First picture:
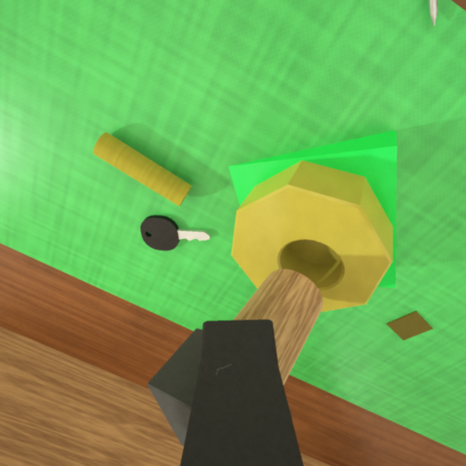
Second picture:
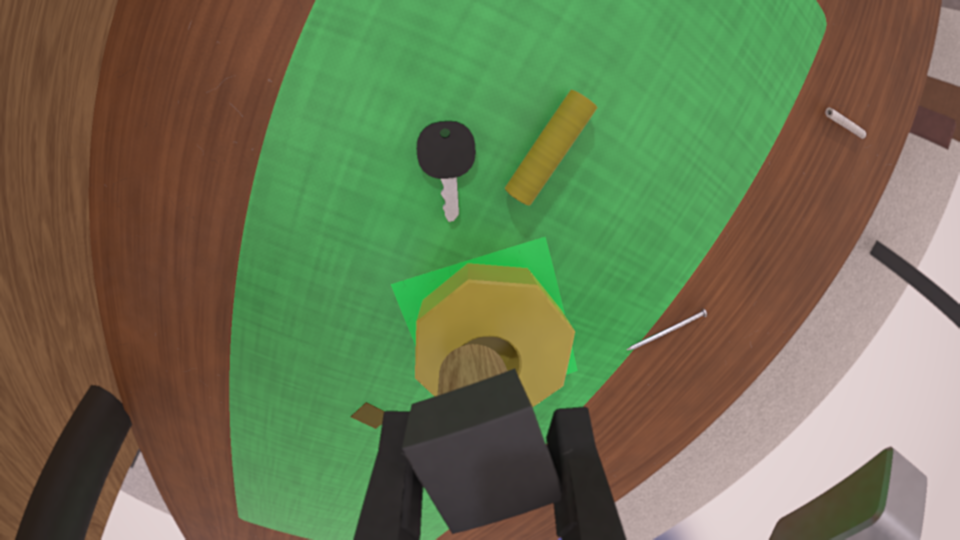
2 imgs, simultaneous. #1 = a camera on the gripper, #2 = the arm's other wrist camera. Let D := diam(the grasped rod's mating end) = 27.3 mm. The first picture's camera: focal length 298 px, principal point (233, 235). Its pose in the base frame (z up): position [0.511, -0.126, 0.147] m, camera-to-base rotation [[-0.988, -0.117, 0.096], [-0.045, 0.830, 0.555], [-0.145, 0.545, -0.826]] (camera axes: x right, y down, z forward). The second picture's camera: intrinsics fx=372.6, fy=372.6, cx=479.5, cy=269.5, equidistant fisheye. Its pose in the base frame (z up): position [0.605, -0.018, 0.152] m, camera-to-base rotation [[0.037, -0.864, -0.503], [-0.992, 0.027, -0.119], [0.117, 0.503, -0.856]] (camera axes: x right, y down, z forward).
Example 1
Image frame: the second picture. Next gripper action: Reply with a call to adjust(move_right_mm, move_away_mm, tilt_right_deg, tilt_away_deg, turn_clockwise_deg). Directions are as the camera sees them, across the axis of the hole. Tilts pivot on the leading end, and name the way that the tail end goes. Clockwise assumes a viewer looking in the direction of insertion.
adjust(6.4, 4.0, -3, 9, 0)
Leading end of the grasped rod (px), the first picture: (292, 294)
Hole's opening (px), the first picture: (309, 266)
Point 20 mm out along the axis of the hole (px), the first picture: (299, 297)
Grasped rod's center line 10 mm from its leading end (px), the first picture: (283, 309)
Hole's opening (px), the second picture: (487, 366)
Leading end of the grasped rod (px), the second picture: (472, 376)
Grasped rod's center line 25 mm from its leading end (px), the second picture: (477, 403)
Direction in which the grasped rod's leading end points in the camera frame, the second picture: [-0.07, -0.11, 0.99]
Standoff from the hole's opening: 14 mm
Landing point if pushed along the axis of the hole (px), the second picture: (472, 359)
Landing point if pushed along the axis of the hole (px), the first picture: (299, 274)
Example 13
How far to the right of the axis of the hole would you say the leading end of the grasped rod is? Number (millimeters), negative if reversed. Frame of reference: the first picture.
-3
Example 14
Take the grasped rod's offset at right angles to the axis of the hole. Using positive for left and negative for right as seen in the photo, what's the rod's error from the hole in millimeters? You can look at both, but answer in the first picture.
+3 mm
